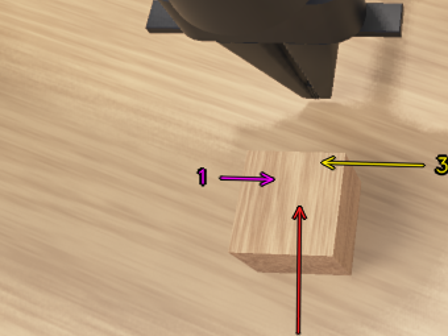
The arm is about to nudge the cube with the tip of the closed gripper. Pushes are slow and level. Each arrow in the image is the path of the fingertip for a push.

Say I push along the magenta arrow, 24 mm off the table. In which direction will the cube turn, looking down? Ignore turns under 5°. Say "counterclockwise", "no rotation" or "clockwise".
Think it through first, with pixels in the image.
The push goes from (221, 178) to (272, 179).
In the image, it goes mostly right.
The center of mass is at (300, 214).
The push's line passes above the center of mass.
Pushing right, above the center of mass, turns it clockwise.
Answer: clockwise
